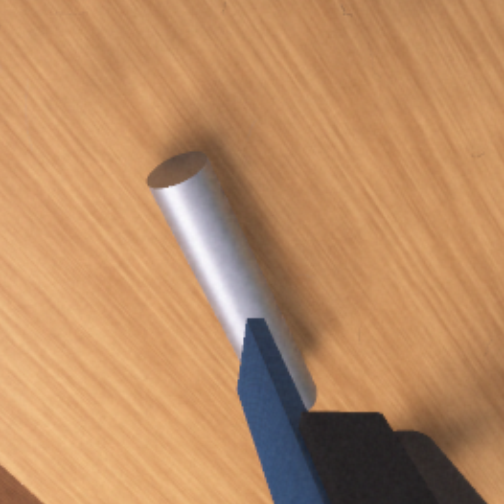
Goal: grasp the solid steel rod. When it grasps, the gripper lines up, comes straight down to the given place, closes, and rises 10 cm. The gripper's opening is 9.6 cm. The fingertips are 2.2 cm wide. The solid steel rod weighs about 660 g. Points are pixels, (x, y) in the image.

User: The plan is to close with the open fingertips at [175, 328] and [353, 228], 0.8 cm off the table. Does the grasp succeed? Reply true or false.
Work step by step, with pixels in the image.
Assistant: Way in: clear.
The fingers overlap it by 2.0 cm from their tips.
Width at the pads: 2.9 cm
Once gripped, the pads press on it about 5° from head-on.
Weight: about 660 g
Center of mass: [236, 290], 0.6 cm horizontally from the middle of where it's gripped
The pads can hold that.
Answer: true
